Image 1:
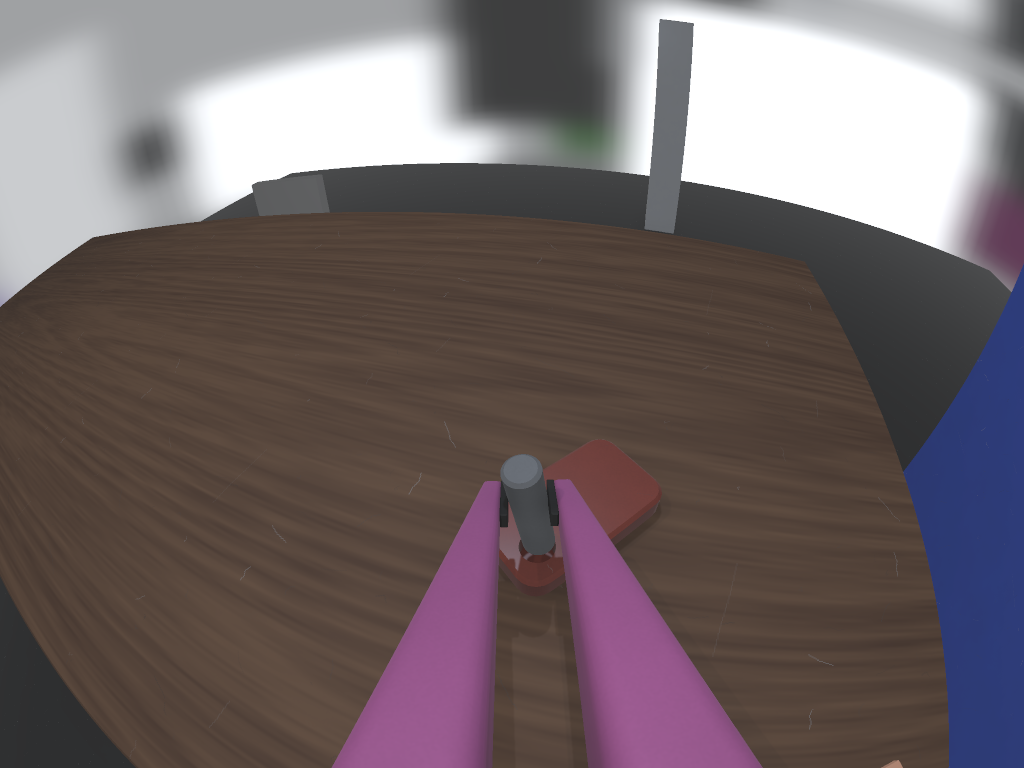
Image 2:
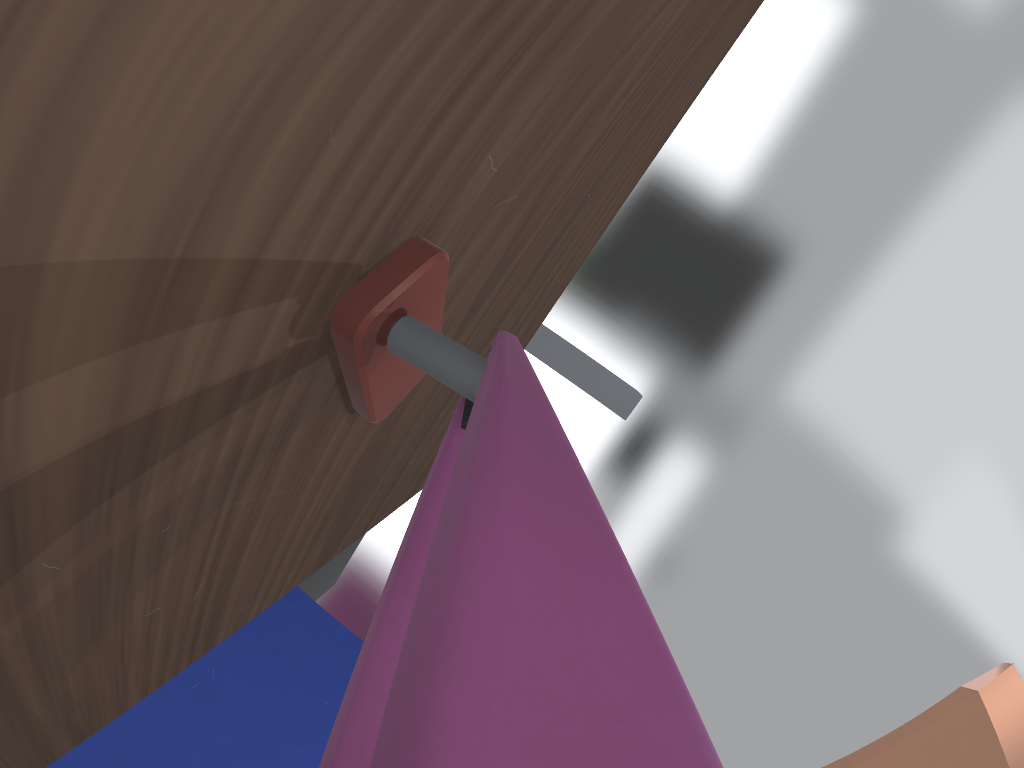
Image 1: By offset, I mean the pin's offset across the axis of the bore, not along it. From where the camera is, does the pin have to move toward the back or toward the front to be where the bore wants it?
front

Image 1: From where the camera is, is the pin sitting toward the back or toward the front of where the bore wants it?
back

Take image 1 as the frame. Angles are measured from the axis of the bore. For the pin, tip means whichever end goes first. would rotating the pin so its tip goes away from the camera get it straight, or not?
no

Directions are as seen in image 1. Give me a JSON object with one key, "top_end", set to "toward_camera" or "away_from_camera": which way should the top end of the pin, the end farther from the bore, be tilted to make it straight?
{"top_end": "away_from_camera"}

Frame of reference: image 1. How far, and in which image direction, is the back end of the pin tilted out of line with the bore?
7° to the left

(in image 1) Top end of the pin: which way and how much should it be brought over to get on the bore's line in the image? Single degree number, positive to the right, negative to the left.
7°
